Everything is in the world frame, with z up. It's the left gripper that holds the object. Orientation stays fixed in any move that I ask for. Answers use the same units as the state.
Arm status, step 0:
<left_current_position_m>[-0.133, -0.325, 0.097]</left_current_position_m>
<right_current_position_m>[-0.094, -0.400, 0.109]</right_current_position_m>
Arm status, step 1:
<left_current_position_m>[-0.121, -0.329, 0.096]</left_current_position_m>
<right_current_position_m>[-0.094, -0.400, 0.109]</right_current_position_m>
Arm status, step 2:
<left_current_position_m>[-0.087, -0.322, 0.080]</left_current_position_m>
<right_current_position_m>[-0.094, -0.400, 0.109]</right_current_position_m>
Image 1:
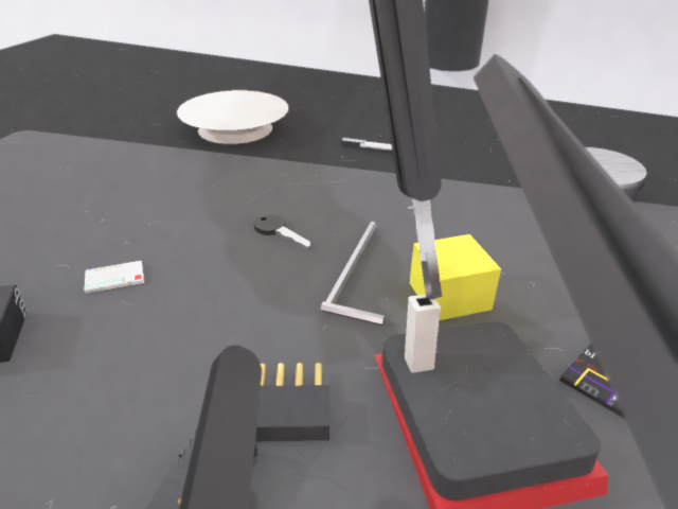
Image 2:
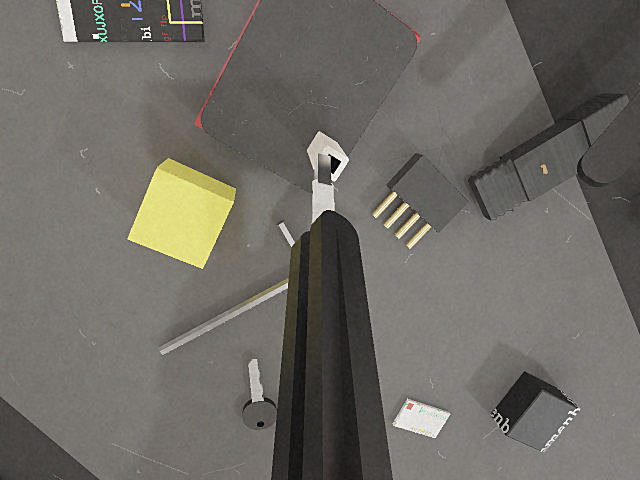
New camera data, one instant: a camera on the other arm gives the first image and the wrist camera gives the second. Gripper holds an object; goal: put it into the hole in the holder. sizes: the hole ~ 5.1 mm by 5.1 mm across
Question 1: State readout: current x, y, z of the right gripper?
[-0.094, -0.400, 0.109]

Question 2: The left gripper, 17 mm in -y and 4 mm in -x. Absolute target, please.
[-0.091, -0.339, 0.080]
